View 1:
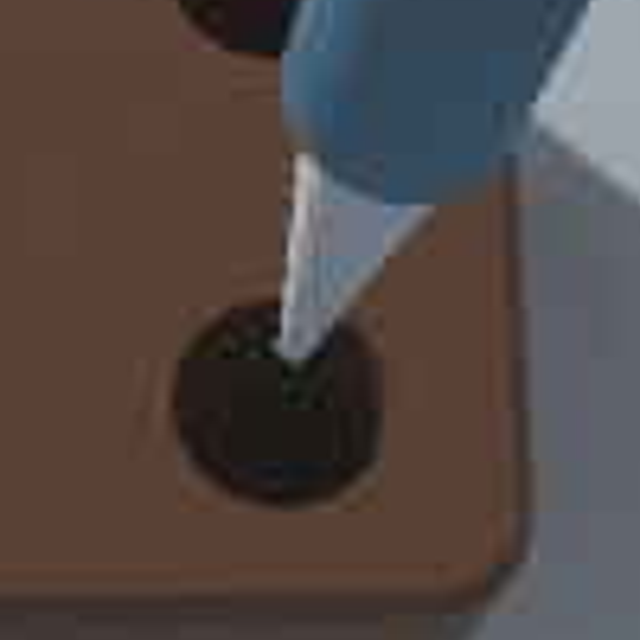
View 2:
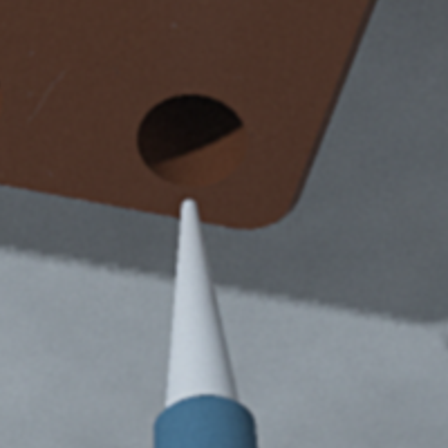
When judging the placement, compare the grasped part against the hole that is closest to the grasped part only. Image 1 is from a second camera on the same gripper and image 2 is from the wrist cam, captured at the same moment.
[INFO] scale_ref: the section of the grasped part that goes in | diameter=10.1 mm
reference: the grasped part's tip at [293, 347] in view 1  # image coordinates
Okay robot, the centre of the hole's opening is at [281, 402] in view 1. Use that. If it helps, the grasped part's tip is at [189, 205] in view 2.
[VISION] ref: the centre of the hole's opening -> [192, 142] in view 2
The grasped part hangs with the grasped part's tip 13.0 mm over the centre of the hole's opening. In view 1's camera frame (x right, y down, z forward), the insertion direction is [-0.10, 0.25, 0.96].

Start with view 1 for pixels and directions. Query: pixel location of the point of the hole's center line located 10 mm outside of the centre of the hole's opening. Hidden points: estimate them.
[291, 359]
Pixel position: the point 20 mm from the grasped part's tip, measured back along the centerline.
[340, 236]
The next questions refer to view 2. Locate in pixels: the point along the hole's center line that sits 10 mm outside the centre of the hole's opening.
[190, 190]
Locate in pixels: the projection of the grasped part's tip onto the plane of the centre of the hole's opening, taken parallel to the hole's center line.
[191, 143]
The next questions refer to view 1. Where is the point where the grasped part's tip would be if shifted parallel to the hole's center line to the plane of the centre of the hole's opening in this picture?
[280, 403]
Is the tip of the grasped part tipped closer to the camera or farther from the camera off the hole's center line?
closer
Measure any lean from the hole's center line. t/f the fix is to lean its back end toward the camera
true
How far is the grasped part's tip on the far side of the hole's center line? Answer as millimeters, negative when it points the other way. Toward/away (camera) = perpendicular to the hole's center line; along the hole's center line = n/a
-0.1
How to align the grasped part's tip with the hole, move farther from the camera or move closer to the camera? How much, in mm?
0.1 mm farther
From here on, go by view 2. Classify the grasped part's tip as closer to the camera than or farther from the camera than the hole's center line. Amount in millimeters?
0.1 mm farther
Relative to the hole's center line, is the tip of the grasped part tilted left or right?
left
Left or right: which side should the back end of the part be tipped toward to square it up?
Left
